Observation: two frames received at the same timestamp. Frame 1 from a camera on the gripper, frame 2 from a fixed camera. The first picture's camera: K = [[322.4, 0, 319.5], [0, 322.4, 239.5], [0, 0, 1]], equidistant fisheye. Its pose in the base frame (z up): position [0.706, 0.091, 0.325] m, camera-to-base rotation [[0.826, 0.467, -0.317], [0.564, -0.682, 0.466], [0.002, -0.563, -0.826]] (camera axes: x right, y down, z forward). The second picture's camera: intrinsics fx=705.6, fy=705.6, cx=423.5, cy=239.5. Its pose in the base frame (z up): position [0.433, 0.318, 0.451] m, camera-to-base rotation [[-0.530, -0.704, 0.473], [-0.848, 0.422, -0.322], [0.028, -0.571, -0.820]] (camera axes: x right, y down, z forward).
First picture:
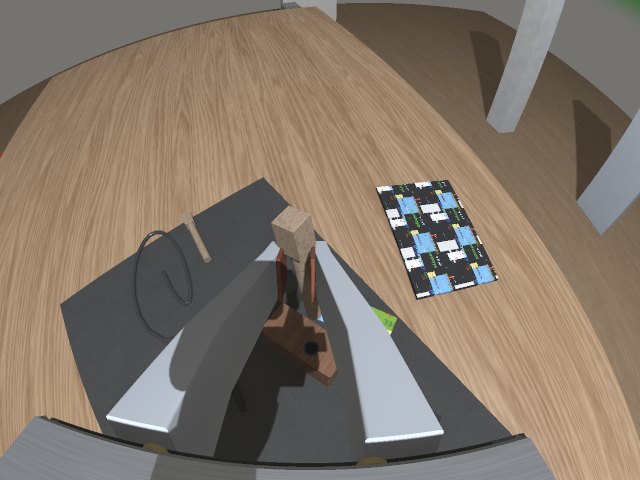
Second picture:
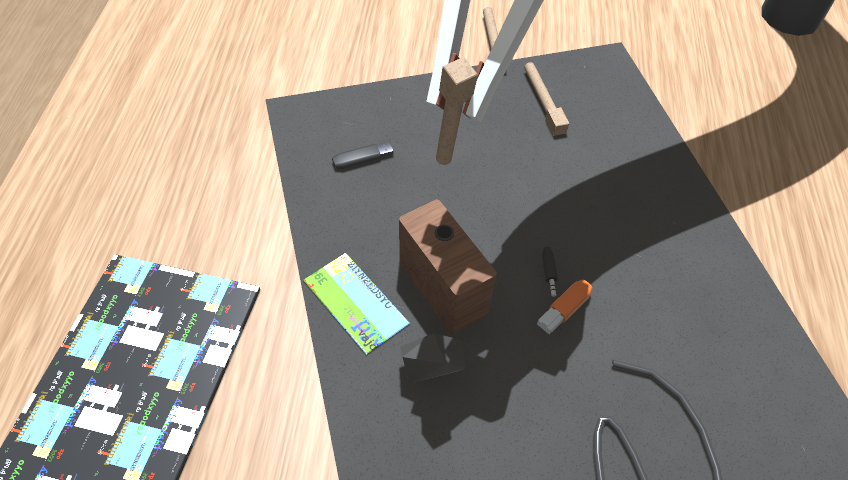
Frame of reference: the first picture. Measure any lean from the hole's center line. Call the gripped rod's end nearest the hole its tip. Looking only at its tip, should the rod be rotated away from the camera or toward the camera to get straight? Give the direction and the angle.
Away from the camera, 9°

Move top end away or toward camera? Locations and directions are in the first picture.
toward

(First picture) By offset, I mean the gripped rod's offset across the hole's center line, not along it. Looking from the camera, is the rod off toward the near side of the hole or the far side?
Far side

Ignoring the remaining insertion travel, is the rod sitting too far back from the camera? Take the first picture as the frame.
Yes.

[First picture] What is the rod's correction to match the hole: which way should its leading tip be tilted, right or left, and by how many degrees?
Left, 6 degrees

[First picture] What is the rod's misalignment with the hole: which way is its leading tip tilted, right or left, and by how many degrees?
Right, 6 degrees

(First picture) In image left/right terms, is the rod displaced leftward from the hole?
No

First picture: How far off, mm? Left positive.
-3.9 mm
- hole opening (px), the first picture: (311, 348)
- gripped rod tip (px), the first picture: (314, 313)
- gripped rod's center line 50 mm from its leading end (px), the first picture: (302, 265)
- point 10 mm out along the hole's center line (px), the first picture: (311, 344)
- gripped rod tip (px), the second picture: (443, 158)
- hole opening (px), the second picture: (444, 232)
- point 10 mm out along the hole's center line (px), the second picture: (445, 223)
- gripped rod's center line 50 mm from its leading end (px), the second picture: (452, 109)
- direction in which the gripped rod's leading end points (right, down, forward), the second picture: [-0.07, 0.41, 0.91]
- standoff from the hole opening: 77.1 mm
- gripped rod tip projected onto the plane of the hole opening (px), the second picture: (438, 232)
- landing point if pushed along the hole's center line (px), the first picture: (315, 345)

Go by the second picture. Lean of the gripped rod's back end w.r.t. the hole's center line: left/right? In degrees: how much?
right, 3 degrees

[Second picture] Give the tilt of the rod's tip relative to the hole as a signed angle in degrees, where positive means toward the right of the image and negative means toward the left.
-3°

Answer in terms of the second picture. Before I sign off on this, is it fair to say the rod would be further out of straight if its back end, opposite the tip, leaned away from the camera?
No

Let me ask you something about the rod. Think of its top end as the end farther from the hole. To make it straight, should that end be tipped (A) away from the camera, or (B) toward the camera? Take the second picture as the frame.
A
